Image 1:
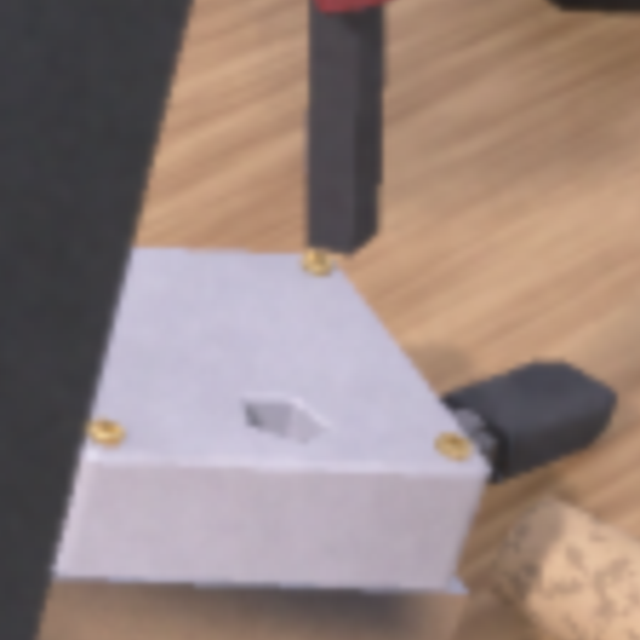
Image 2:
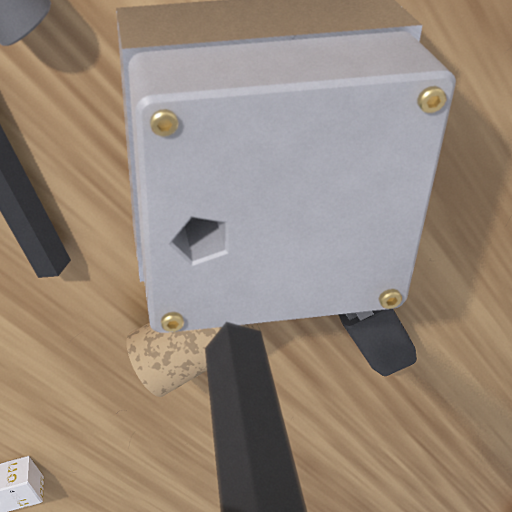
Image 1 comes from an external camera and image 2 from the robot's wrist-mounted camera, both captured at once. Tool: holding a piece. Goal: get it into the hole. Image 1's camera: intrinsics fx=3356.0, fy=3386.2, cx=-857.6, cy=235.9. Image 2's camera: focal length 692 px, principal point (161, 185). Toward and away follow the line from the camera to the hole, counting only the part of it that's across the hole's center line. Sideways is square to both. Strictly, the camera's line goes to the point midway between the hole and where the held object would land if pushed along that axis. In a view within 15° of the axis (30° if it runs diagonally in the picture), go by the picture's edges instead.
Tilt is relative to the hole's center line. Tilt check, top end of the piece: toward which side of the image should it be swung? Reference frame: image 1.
Right
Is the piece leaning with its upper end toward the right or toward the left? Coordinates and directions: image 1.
Its upper end is leaning toward the left.
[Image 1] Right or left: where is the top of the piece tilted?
left
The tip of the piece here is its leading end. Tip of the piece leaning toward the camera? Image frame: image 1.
No
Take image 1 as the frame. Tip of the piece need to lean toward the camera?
Yes
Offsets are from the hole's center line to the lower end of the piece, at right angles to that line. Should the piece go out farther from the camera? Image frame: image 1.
No
